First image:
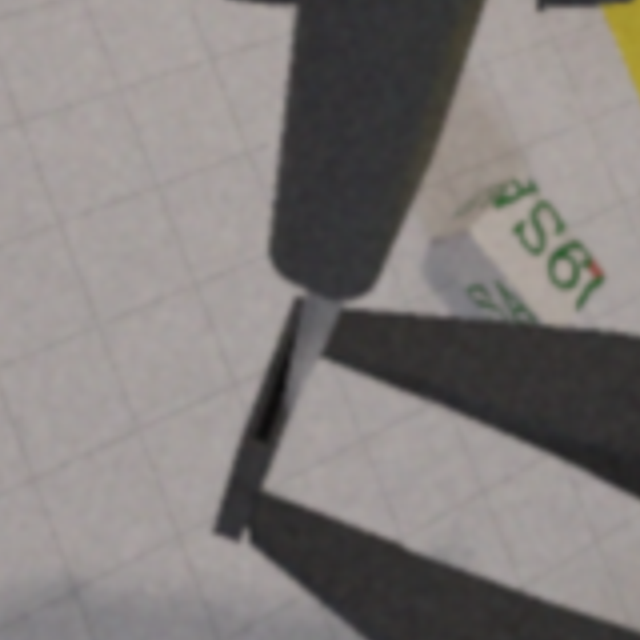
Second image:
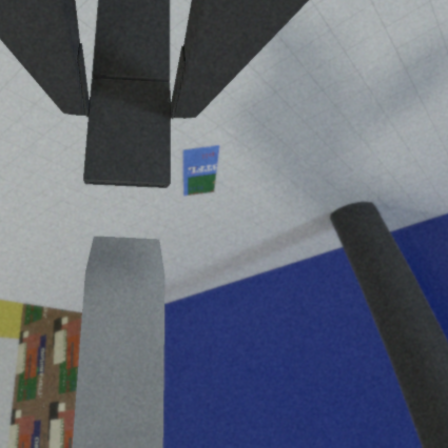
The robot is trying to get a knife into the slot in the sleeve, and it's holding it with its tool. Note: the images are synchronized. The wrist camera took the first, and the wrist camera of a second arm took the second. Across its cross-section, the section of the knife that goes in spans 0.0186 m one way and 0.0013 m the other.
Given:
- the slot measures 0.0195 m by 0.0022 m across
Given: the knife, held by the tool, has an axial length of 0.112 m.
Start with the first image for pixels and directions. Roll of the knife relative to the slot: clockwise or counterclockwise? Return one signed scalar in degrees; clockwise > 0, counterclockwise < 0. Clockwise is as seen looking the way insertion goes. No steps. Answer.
4

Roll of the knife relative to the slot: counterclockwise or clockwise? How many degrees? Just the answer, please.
clockwise, 4°

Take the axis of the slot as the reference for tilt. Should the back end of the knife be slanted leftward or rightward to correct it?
It should be slanted rightward.

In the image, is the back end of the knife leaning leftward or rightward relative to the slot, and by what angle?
Leftward, 3°

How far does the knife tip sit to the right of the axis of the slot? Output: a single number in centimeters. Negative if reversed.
0.30

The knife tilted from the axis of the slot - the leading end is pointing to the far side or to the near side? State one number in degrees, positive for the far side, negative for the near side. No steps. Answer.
0

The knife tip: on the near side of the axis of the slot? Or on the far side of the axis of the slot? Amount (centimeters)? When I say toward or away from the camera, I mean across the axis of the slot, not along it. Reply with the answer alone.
near side, 0.04 cm

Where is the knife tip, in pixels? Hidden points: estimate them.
(316,355)

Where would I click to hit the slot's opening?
(285,373)

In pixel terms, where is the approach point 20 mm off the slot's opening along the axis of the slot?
(301,327)

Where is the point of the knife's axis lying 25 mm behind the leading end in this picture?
(333,283)

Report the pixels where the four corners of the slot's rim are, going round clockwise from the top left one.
(302,306), (317,312), (267,445), (251,439)

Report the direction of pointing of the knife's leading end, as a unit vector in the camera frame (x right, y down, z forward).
[-0.11, 0.51, 0.85]

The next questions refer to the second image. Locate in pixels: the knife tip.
(126,237)

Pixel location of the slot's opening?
(126,184)

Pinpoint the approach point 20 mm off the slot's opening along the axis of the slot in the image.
(123,266)

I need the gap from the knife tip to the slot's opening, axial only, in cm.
1.35 cm

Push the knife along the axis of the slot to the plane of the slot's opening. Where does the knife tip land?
(128,182)

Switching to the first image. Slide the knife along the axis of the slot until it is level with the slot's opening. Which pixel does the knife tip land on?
(304,384)
